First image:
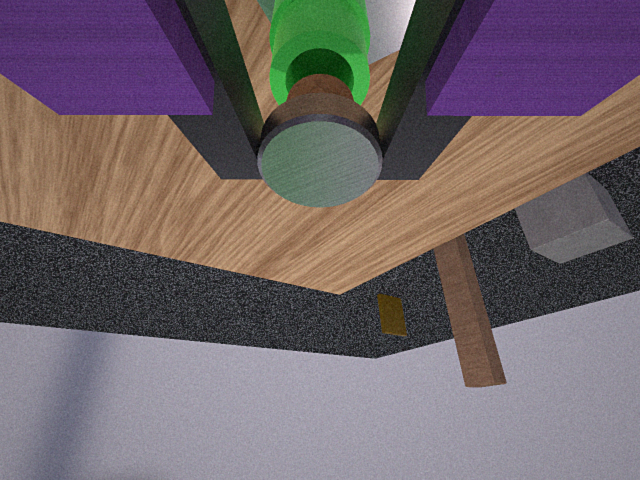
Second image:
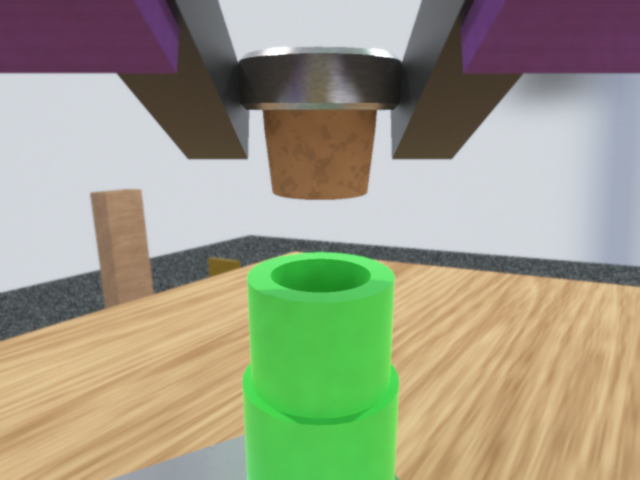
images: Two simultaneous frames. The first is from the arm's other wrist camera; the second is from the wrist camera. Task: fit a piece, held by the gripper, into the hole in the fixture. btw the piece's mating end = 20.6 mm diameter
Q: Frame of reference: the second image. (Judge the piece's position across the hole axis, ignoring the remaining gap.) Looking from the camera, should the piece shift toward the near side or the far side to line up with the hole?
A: Far side
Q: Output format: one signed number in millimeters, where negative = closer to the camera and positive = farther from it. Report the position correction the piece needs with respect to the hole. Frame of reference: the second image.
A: 4.6
